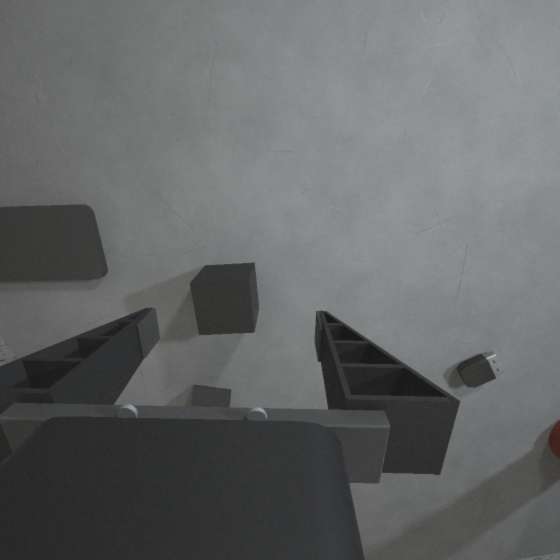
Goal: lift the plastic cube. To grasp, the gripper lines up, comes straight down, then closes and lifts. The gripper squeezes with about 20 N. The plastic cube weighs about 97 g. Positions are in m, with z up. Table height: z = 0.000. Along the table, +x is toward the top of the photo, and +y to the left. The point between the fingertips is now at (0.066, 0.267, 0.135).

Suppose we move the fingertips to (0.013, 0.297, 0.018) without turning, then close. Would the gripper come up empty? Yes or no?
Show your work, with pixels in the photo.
Open fingertips: (185, 313) and (269, 315)
Their height above the table: 0.018 m
Way in: clear.
The fingers overlap it by 0.029 m from their tips.
Width at the pads: 0.047 m
Once gripped, the pads press on it head-on.
Weight: about 97 g
Center of mass: (228, 297), 0.021 m horizontally from the middle of where it's gripped
The pads can hold that.
Answer: No

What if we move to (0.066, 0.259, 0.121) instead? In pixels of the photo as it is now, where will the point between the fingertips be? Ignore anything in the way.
(255, 312)

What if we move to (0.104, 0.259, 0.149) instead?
(245, 258)
